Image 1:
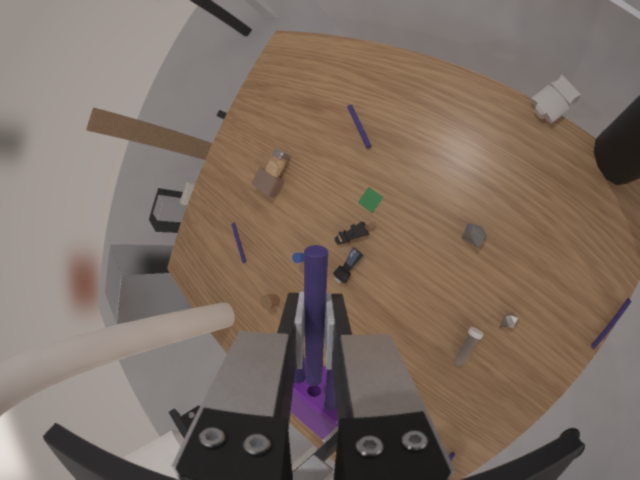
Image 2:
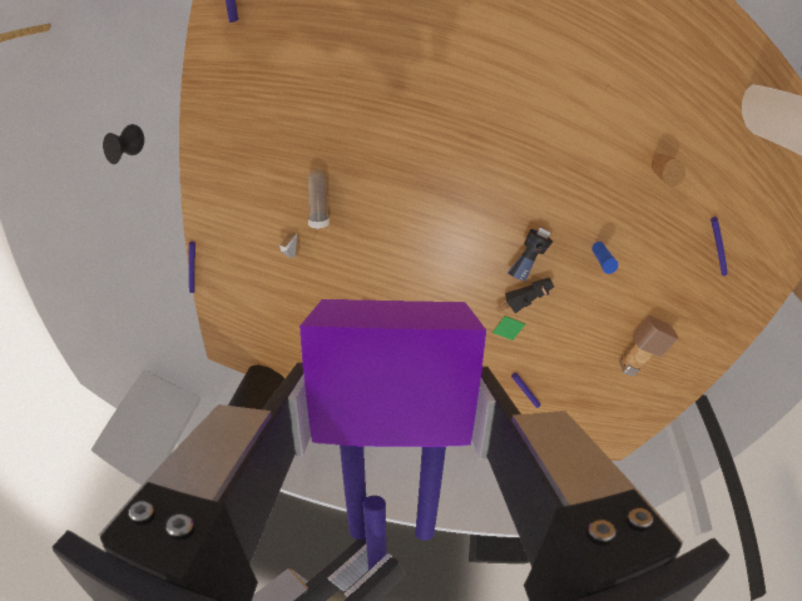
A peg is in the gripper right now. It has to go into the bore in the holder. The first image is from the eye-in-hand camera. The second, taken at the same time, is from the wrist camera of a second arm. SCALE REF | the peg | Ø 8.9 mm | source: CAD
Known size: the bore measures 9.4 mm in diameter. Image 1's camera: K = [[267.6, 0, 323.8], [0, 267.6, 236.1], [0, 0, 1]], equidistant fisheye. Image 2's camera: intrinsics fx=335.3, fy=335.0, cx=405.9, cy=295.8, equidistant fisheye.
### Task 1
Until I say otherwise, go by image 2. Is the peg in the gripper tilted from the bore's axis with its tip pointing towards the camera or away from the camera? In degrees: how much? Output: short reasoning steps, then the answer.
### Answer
Tip at [374, 502]
30 mm back along its center line: [376, 543]
If it were straight, that would be at [376, 543]
The difference has a component of 0.0 px towards the camera
At about 1.73 px/mm, that's 0.0 / 1.73 = 0.0 mm
Its back end leans asin(0.0 / 30) = 0° that way
Final answer: 0 degrees
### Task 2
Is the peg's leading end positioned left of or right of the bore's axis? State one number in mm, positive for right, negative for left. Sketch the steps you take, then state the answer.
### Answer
Tip at [374, 502], bore at [393, 433]
Gap along the axis ≈ 29.7 mm
Pushed straight in, it lands at [372, 446]
Its miss has a component of 20.7 px left
Scale that way ≈ 2.89 px/mm
Offset = 20.7 / 2.89 = 7.2 mm
Final answer: -7.2
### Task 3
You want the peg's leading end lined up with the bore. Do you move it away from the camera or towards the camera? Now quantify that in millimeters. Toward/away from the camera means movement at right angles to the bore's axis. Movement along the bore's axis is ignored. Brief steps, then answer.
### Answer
Image 2: tip at [374, 502], bore at [393, 433]
Image 1: tip at [313, 379], bore at [314, 390]
Let g be the gap along the axis, d the offset away from image 2's camera, and s the offset to the right in image 2
s ≈ -7.2 mm
In image 2 it looks 28.2 mm out along the axis: 0.79 g - 0.61 d - 0.02 s = 28.2
In image 1 it looks 6.3 mm out along the axis: 0.51 g + 0.6 d + 0.61 s = 6.3
Solving: g = 29.7 mm, d = -7.5 mm
Final answer: away, 7.5 mm
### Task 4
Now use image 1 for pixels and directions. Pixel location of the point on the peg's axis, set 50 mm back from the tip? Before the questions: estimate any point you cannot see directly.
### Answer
[314, 315]
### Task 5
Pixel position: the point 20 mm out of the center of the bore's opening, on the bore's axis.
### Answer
[314, 374]
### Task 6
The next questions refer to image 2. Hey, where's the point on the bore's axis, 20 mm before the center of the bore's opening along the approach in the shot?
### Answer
[392, 473]
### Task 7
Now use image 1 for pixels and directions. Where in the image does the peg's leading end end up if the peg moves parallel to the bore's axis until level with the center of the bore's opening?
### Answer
[313, 404]
